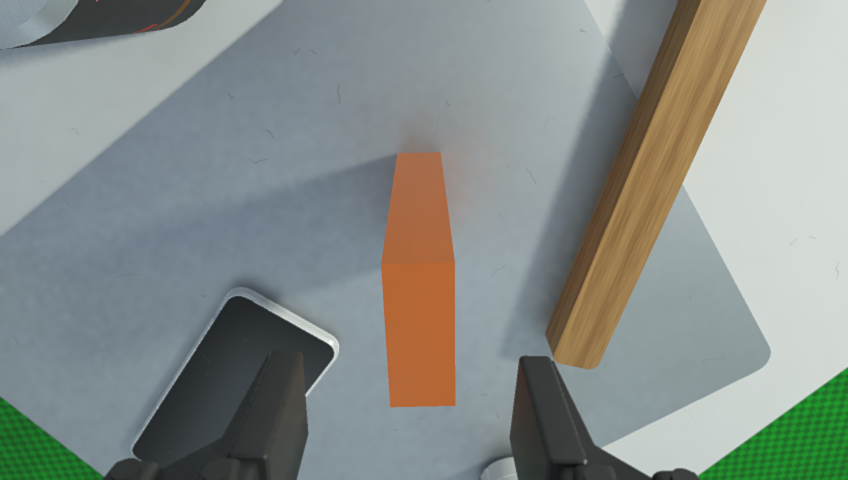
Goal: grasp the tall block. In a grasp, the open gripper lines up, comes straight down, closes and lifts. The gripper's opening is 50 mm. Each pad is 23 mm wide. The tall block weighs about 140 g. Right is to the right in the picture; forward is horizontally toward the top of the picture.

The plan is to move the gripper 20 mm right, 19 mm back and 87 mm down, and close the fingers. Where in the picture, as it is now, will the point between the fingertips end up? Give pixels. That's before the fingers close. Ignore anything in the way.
(463, 288)

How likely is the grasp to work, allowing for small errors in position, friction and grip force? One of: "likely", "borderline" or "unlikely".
unlikely

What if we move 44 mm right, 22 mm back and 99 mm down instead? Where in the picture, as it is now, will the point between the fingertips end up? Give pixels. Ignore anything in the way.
(519, 280)
